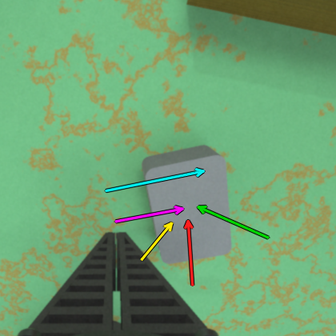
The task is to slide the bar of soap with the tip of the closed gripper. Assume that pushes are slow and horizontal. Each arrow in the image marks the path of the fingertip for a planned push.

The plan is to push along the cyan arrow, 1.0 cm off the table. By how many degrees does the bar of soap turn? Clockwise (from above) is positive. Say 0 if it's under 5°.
49
